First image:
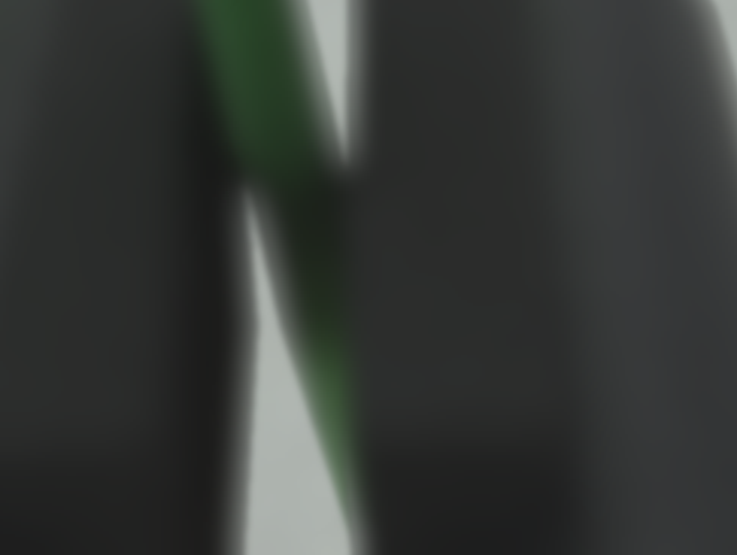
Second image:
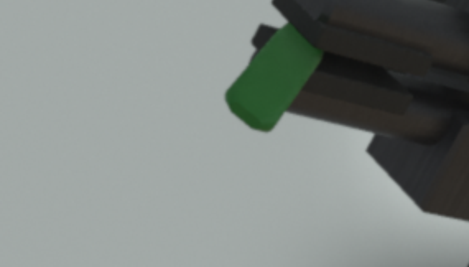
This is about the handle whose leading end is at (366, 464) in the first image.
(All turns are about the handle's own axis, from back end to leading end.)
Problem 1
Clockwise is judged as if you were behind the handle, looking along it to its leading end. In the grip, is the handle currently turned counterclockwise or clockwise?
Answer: counterclockwise
